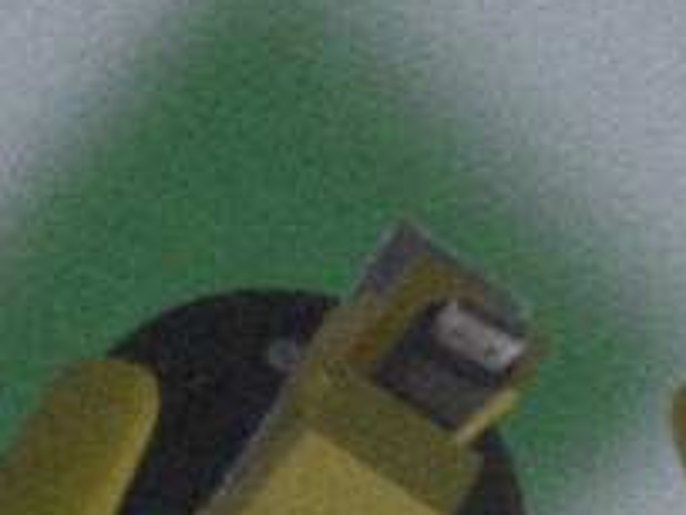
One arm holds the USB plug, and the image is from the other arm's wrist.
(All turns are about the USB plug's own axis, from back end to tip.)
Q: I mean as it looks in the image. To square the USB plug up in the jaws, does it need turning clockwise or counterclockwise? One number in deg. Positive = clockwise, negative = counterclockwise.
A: 7
